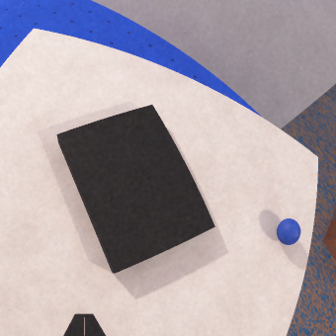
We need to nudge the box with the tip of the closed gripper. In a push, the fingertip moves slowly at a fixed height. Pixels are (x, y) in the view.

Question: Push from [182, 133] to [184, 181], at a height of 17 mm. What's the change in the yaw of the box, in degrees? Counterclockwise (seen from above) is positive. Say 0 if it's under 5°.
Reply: -12
